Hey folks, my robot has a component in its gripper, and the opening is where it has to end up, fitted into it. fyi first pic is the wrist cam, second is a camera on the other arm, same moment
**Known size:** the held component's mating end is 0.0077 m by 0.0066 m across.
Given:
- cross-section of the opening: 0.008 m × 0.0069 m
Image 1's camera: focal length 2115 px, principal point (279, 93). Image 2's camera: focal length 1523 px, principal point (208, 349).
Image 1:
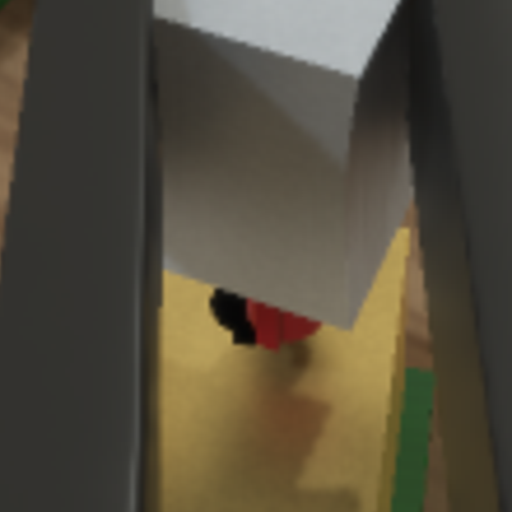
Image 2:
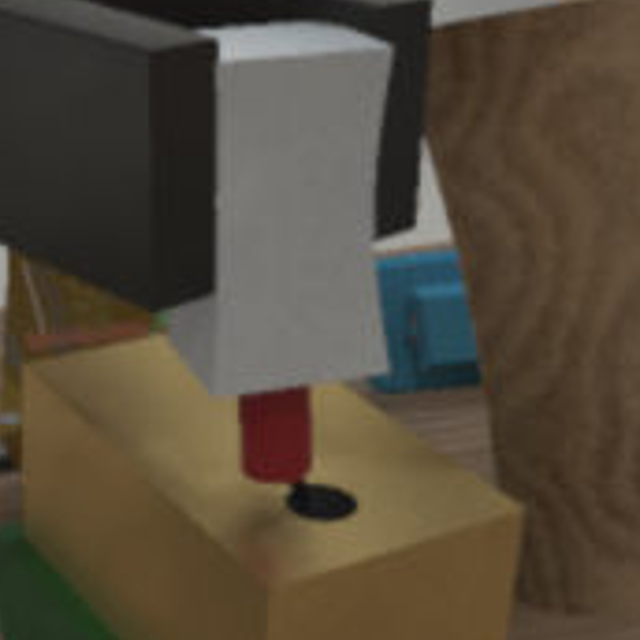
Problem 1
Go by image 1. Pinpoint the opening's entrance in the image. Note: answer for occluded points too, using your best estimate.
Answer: (251, 303)

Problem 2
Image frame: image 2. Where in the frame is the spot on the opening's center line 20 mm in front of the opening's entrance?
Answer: (337, 304)

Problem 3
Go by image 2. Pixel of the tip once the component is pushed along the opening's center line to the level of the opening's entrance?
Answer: (274, 497)

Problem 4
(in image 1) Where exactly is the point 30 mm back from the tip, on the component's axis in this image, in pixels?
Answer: (286, 57)

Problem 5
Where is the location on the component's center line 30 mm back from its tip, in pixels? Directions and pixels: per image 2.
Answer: (270, 150)

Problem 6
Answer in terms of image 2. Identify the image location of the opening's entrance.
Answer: (321, 502)

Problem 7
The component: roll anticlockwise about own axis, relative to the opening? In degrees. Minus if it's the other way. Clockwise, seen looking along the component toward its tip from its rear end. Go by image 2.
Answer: -14.7

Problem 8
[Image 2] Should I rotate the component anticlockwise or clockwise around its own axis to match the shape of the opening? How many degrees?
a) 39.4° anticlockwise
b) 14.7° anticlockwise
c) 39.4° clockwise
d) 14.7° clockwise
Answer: b

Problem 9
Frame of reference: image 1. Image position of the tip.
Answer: (288, 308)

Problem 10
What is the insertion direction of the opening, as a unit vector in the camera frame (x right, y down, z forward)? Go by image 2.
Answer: [-0.04, 0.91, 0.42]

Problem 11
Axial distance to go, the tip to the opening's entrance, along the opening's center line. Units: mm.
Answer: 3.0 mm

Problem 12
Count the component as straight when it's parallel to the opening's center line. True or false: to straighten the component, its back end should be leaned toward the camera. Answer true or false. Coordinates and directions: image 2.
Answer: true

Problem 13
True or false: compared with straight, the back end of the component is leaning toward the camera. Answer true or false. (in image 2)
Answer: false

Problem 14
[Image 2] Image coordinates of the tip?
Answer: (276, 469)

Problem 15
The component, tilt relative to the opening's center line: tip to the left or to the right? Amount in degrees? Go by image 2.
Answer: right, 4.6°

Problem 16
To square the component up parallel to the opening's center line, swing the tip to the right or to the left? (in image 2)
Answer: left

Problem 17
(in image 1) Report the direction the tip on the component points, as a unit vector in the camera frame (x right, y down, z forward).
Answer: [0.01, 0.65, 0.76]

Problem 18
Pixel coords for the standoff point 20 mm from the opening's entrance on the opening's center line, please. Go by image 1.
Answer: (244, 128)

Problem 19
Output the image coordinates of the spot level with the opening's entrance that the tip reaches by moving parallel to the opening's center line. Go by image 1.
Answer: (288, 332)
